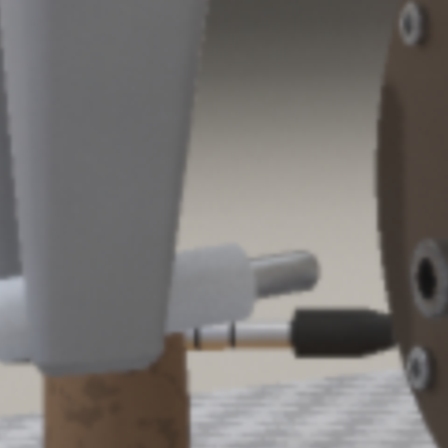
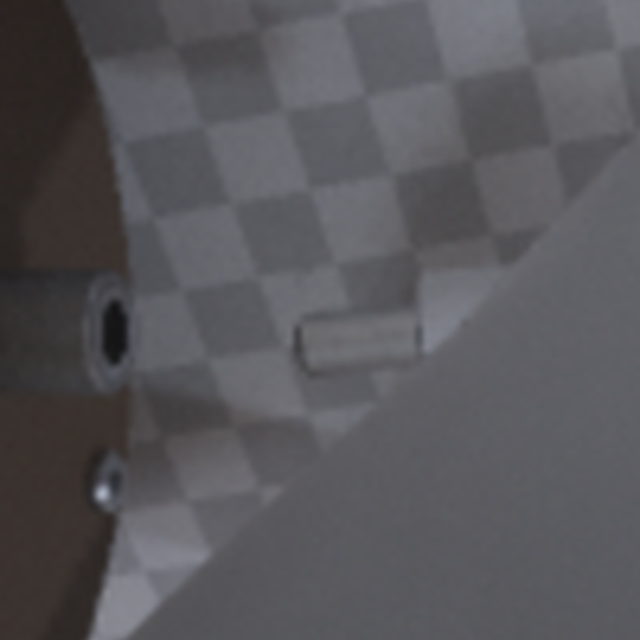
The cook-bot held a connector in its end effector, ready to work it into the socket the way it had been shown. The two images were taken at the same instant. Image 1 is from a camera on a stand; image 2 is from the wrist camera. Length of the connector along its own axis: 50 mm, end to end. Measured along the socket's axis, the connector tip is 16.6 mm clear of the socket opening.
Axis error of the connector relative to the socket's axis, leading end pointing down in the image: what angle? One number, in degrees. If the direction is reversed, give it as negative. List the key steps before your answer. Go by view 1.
Leading end at (312, 269)
30 mm back along its center line: (102, 304)
If it were straight, that would be at (94, 284)
The difference has a component of 20.6 px down in the image
At about 7.91 px/mm, that's 20.6 / 7.91 = 2.6 mm
Its tail end leans asin(2.6 / 30) = 5° that way, so its leading end points up in the image
Answer: -5
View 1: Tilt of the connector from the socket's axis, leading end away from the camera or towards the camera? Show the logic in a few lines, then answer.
If it were straight, the connector would be seen about 66° from end-on
It's seen about 63° from end-on
Its tail end leans 66 - 63 = 3° towards the camera, so its leading end points away from the camera
Answer: away
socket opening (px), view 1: (426, 279)
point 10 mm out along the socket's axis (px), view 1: (358, 284)
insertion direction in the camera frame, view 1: [0.85, -0.02, 0.52]
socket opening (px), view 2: (114, 332)
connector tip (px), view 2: (300, 346)
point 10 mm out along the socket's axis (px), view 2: (231, 332)
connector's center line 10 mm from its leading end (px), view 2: (419, 333)
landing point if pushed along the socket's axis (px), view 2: (104, 346)
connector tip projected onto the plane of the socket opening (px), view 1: (426, 261)
